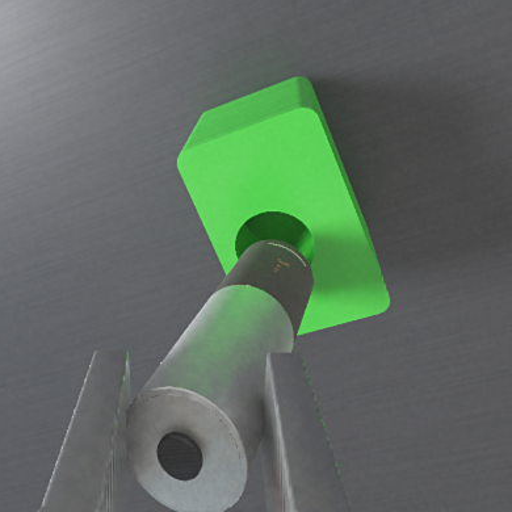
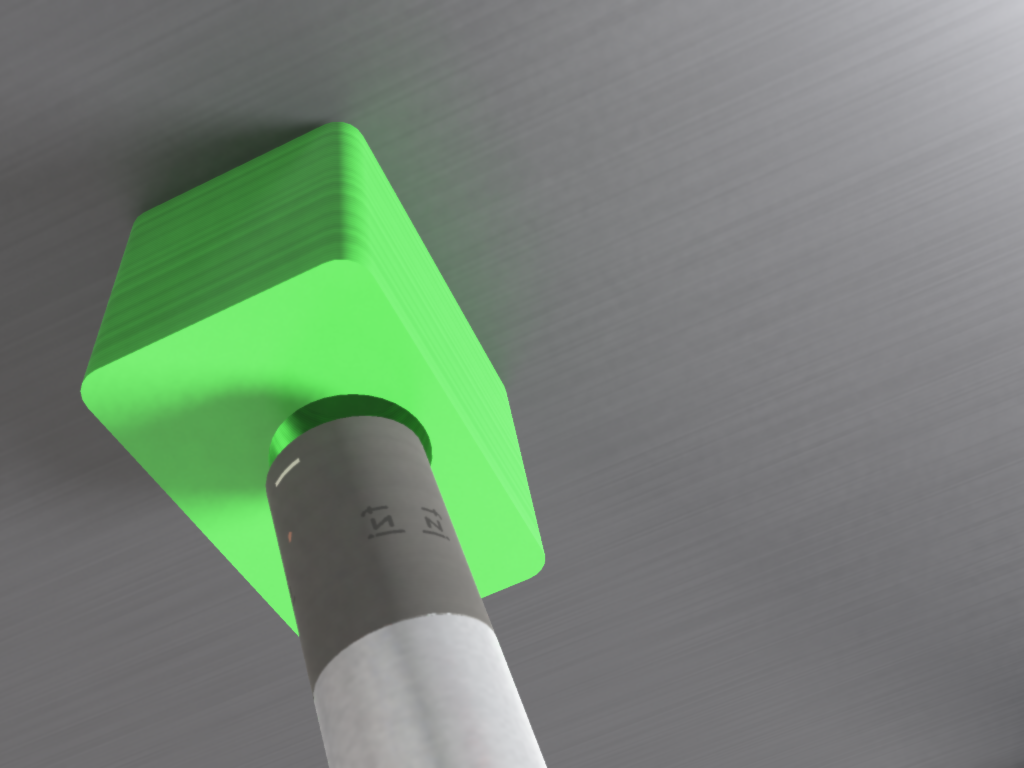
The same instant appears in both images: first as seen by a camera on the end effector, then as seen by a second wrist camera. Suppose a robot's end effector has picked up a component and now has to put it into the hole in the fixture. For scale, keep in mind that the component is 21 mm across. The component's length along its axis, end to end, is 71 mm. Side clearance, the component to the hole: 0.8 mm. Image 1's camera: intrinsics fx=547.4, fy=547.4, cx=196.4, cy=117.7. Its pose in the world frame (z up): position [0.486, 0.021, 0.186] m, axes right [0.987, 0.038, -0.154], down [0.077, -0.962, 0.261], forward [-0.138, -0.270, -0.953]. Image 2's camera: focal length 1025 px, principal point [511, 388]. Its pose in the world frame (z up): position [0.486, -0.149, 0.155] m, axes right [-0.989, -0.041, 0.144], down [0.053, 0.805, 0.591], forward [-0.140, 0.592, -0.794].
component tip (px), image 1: [274, 276]
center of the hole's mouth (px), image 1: [274, 247]
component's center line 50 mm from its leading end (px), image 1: [220, 379]
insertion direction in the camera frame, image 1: [0.15, -0.26, 0.95]
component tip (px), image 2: [346, 472]
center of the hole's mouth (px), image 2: [351, 459]
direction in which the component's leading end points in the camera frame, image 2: [-0.33, -0.67, 0.67]
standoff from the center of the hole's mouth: 7.9 mm
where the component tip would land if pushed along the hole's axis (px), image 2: [345, 434]
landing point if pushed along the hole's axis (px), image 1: [275, 261]
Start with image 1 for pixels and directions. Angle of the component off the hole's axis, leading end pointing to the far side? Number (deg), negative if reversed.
8
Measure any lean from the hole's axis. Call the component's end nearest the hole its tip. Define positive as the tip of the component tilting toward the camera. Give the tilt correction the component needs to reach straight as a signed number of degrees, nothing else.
8
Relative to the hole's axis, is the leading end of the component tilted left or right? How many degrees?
right, 11°
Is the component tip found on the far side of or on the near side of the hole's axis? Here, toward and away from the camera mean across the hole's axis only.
far side
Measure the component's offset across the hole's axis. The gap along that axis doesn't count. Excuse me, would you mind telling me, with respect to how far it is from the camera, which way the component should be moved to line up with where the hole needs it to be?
Nearer the camera
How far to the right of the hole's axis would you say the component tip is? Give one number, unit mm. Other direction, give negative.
0.4
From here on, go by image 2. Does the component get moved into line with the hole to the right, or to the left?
right
